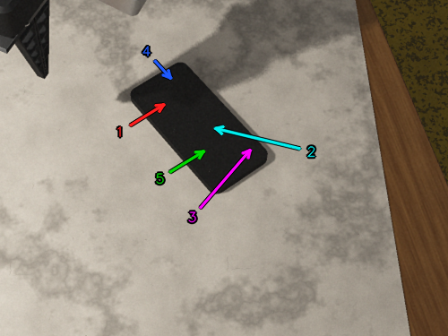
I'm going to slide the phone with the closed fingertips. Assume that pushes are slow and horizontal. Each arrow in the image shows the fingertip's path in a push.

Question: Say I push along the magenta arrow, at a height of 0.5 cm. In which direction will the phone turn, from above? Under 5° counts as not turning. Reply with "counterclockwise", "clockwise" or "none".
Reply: counterclockwise
